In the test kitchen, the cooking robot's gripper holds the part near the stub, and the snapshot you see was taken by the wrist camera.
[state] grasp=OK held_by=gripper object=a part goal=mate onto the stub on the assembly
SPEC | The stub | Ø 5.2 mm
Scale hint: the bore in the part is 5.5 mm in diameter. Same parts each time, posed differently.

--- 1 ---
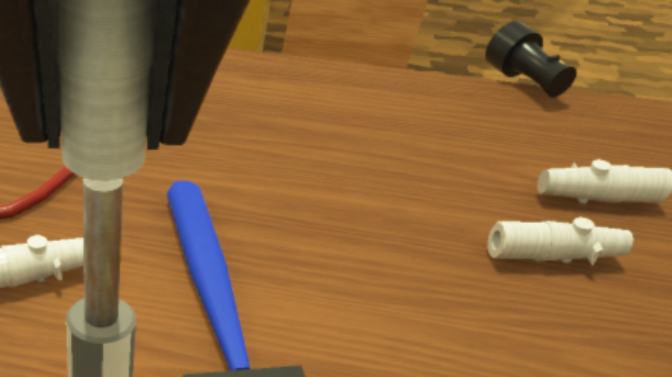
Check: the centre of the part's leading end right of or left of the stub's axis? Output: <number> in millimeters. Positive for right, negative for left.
0
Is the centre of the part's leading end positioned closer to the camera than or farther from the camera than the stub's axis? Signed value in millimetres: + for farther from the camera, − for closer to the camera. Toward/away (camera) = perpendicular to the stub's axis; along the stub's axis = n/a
0

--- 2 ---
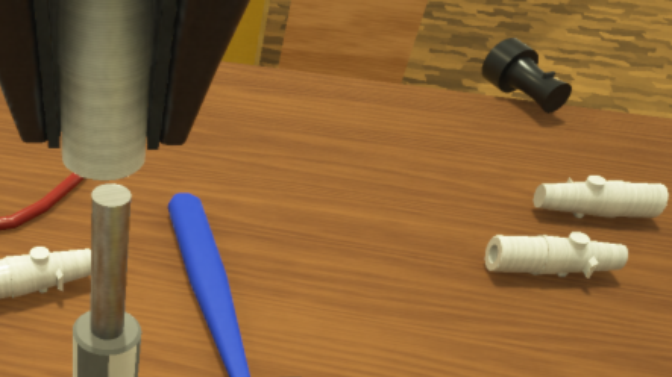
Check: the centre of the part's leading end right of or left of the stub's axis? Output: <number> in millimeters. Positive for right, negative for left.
-1

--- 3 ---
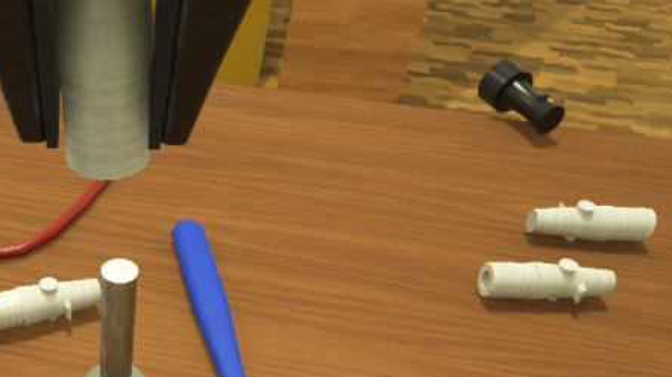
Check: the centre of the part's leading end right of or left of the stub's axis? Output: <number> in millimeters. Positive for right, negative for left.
-2
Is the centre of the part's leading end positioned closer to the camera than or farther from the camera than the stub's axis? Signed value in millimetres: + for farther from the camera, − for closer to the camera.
0

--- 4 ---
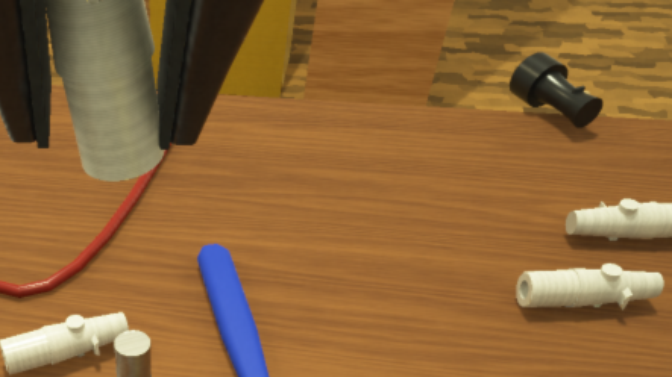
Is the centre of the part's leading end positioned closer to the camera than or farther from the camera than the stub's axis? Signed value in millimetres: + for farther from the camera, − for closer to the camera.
9

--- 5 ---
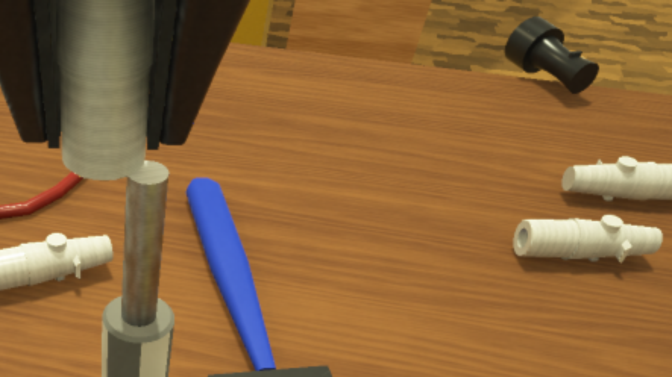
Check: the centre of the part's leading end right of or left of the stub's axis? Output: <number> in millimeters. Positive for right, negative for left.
-6
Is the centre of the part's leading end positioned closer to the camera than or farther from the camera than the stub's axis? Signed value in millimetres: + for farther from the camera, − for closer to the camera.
3

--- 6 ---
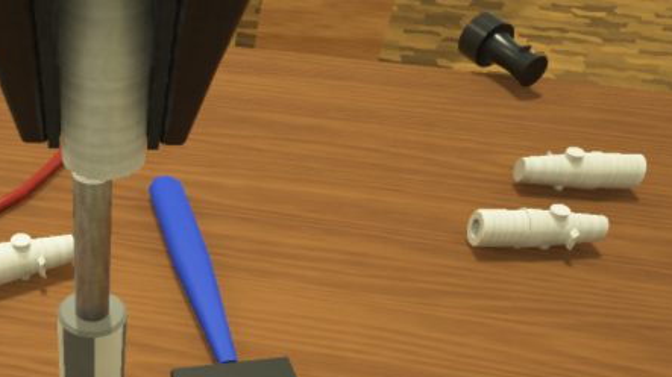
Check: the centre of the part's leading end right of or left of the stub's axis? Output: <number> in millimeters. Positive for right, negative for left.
1
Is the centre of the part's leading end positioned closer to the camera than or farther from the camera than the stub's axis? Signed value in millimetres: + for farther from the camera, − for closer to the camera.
-1
